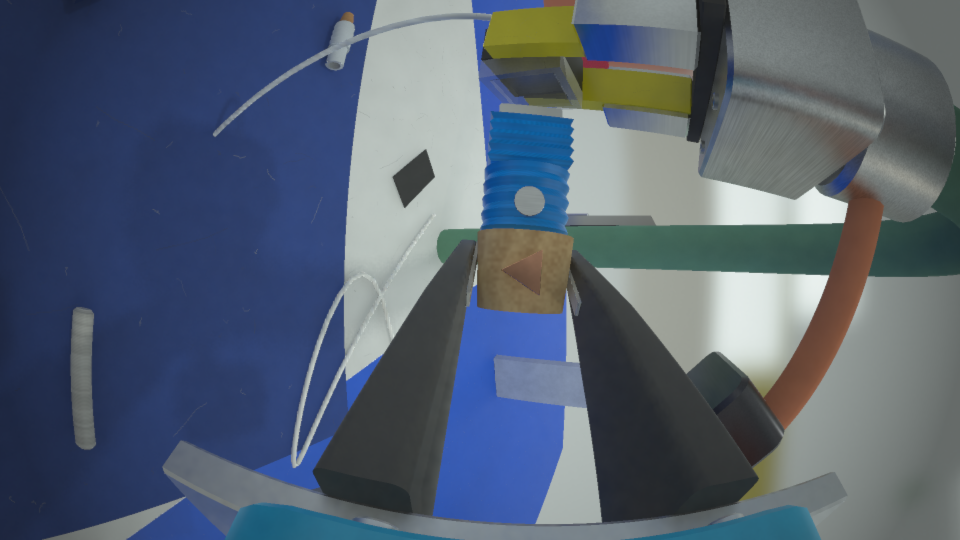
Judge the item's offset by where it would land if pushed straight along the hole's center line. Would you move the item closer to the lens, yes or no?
No
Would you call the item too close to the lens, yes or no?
Yes
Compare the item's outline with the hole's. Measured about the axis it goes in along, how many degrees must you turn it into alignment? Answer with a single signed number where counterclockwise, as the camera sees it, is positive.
+26.9 degrees
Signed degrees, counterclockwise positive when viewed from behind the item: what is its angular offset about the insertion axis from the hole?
-26.9
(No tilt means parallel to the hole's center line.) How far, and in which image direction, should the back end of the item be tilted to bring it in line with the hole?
2.6° to the left
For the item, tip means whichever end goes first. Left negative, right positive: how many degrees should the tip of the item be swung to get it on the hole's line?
2.6°
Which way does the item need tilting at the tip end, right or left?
Right
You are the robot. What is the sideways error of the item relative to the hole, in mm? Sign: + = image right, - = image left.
-1 mm
